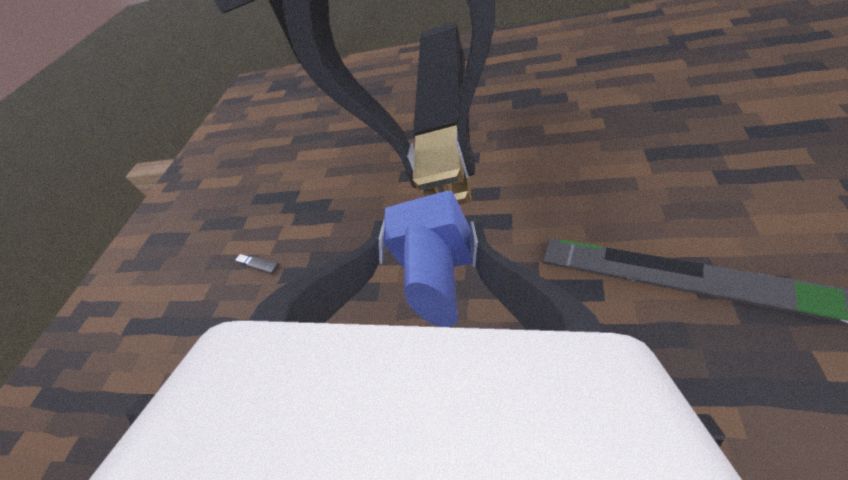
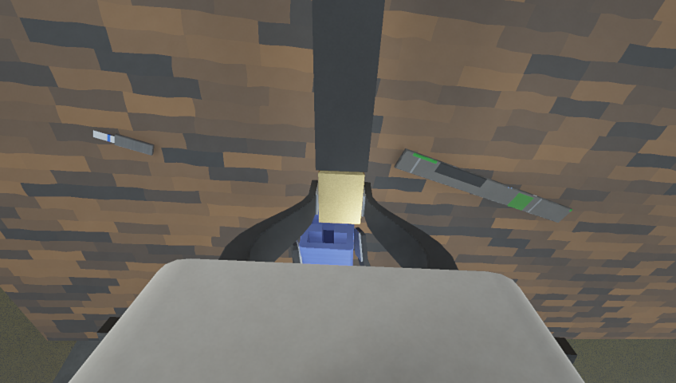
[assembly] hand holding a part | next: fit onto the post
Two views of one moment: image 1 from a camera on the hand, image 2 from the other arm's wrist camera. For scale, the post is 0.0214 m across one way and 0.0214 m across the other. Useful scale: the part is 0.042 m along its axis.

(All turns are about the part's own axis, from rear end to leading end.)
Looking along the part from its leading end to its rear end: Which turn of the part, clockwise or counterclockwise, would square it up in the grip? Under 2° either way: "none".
Counterclockwise
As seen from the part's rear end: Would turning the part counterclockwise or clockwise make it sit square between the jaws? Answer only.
Clockwise
